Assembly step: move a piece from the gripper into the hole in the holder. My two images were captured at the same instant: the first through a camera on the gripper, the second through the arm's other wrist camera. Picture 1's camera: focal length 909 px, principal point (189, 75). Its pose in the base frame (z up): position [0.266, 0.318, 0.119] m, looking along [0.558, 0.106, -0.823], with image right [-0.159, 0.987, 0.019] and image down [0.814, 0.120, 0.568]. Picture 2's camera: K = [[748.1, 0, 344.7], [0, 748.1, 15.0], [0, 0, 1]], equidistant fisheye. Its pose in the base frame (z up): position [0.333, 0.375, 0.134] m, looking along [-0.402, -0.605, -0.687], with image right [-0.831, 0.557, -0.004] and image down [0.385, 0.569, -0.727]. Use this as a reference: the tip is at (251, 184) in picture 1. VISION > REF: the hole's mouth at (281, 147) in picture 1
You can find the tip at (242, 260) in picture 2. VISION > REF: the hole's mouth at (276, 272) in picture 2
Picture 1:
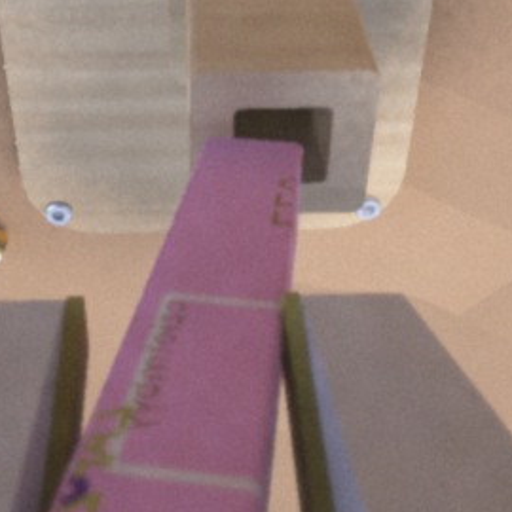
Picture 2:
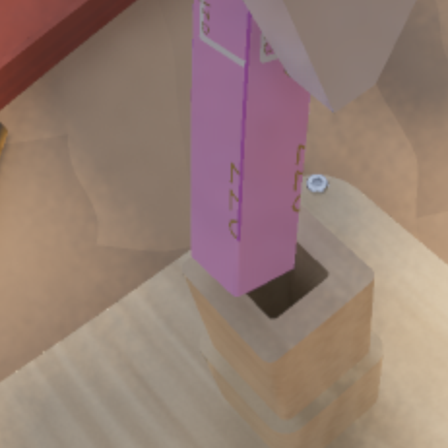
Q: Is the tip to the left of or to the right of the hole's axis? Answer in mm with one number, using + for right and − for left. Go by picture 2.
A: -3.7
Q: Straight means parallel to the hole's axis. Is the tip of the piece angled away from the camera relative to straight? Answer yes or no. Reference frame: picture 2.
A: no
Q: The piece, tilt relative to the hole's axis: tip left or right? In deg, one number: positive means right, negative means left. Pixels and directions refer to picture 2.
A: -11
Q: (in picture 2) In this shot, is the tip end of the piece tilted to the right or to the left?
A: It's tilted to the left.
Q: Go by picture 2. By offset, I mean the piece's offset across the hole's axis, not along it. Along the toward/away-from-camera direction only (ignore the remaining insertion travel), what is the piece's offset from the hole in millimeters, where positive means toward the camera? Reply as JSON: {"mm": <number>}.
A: {"mm": -1.2}
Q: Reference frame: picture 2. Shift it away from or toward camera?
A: Toward
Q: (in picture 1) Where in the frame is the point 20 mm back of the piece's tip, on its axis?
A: (226, 290)
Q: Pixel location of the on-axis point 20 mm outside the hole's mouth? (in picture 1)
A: (308, 313)
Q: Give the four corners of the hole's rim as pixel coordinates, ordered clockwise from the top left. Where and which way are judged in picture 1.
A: (233, 108), (334, 106), (326, 183), (231, 184)
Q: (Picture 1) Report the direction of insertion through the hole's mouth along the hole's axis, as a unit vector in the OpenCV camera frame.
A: [-0.02, -0.57, 0.82]
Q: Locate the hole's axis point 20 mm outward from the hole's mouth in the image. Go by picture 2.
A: (261, 180)
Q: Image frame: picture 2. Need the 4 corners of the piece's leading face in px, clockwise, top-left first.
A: (189, 254), (248, 227), (296, 266), (235, 298)
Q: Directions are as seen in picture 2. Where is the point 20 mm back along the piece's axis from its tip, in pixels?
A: (249, 117)
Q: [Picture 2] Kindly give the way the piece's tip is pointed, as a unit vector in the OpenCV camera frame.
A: [-0.11, 0.91, 0.39]
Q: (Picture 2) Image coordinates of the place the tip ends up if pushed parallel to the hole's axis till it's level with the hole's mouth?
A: (244, 269)
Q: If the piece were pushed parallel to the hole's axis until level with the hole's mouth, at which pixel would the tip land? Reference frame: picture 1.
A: (250, 169)
